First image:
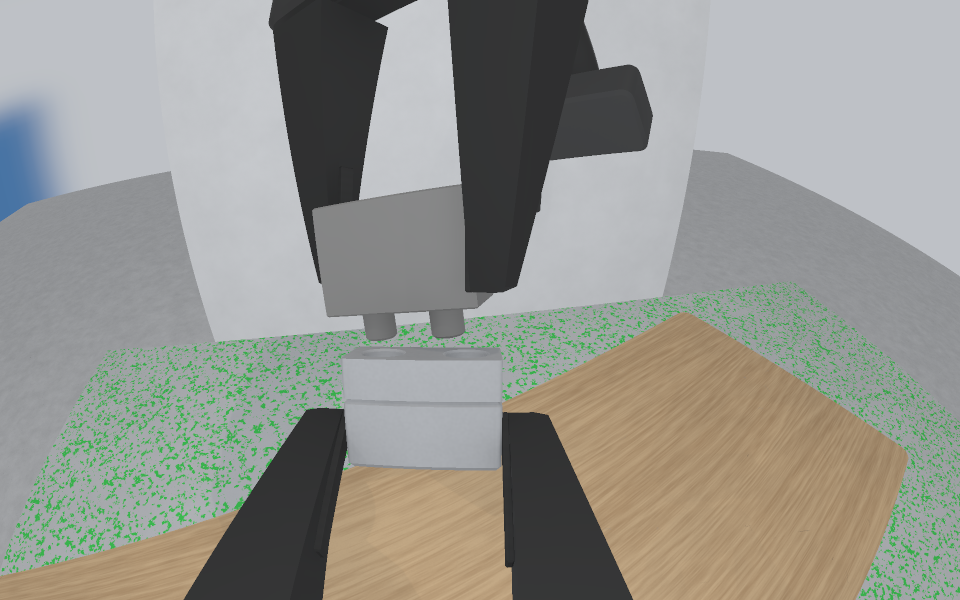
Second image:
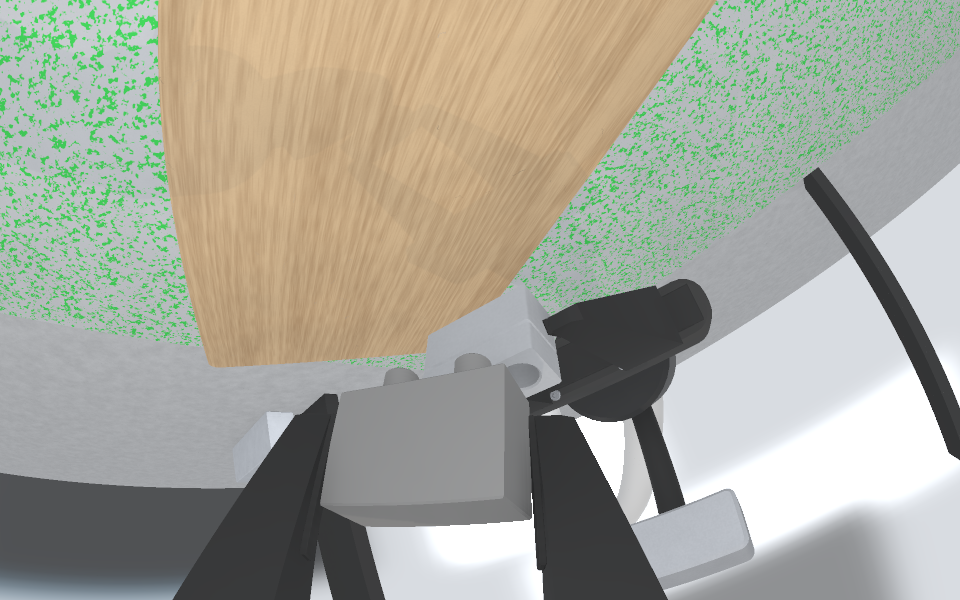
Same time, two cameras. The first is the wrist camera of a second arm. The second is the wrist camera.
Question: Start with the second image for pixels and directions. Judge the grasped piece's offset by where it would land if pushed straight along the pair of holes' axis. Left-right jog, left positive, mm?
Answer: -12.5 mm
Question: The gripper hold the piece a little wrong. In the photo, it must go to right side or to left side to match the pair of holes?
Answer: Right side
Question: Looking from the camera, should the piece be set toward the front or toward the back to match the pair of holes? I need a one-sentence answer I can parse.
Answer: It should be set toward the back.
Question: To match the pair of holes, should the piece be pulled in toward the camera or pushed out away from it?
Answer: Pushed out
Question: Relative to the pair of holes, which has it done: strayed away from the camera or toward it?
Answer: toward
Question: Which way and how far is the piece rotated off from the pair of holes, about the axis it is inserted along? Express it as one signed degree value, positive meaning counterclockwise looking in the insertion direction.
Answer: -14°
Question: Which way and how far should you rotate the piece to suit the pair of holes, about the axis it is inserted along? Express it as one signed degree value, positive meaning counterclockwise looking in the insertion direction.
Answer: +14°
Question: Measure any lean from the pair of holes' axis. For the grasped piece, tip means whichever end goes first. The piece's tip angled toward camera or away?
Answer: toward
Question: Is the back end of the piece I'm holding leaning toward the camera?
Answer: No.
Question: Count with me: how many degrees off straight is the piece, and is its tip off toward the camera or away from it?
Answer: 8 degrees, toward the camera.
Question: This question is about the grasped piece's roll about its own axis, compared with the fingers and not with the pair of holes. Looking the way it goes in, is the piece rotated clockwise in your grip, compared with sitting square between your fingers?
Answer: No
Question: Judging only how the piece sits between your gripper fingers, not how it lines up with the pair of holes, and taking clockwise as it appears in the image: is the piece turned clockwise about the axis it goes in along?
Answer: No
